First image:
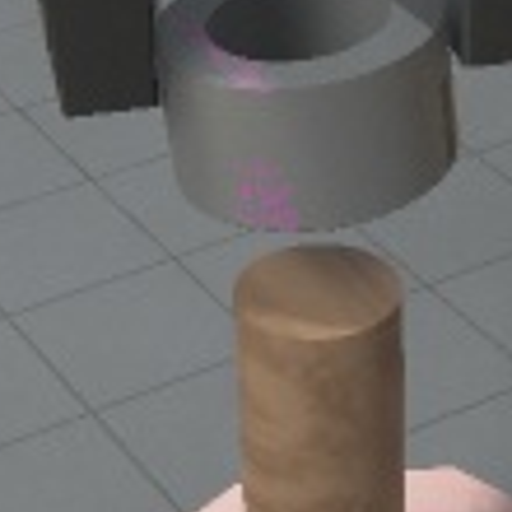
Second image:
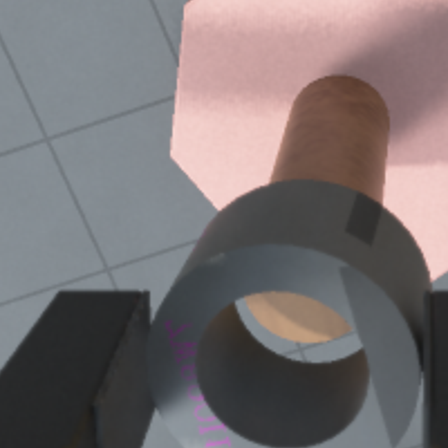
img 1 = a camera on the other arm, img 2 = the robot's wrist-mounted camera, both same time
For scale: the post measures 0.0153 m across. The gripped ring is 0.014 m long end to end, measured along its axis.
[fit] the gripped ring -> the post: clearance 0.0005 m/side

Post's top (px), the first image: [318, 289]
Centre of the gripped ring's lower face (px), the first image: [317, 156]
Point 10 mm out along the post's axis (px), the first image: [315, 194]
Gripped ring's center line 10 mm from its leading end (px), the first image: [304, 58]
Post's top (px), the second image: [309, 283]
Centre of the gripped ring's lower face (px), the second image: [310, 292]
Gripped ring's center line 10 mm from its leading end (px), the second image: [291, 346]
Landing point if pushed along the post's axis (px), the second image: [319, 241]
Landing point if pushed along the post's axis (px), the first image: [319, 256]
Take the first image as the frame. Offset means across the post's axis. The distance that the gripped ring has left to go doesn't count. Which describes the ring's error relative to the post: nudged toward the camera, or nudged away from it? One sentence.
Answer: It's nudged away from the camera.
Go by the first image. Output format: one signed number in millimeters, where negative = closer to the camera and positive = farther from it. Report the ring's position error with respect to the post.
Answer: 5
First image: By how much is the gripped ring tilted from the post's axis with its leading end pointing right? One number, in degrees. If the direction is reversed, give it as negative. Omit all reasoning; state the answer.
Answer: 5.2
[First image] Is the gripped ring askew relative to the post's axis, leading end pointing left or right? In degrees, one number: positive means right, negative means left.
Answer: 5.2
